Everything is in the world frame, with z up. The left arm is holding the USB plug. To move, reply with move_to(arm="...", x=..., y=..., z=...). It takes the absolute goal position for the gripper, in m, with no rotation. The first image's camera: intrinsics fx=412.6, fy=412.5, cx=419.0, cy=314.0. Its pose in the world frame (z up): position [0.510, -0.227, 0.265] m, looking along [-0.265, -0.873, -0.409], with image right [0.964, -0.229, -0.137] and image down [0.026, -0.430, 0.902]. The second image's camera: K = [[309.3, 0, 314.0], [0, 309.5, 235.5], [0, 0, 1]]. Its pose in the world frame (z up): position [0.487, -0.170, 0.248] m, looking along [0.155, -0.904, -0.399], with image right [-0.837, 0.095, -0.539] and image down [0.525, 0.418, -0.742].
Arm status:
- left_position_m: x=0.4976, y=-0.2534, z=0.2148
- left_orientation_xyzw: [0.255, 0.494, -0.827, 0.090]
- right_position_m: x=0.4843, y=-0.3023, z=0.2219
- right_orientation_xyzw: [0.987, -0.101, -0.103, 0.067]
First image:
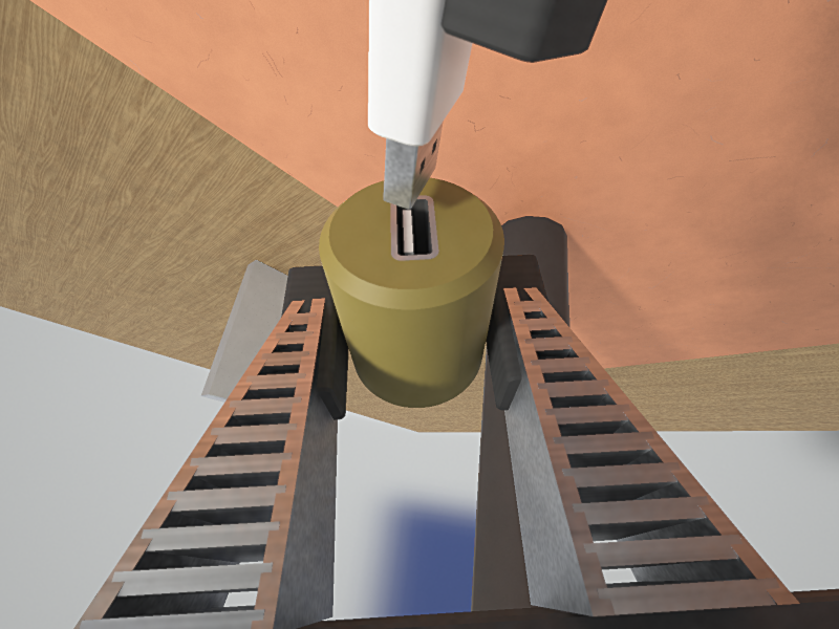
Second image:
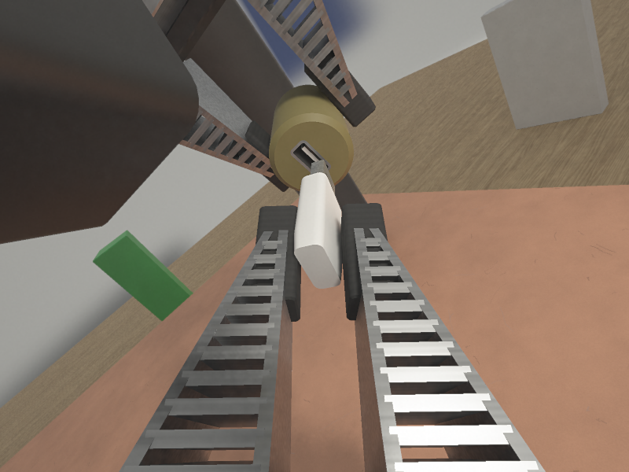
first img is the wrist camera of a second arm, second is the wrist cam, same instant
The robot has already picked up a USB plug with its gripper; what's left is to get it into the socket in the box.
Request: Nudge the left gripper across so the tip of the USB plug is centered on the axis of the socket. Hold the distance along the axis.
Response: move_to(arm="left", x=0.4990, y=-0.2525, z=0.2204)
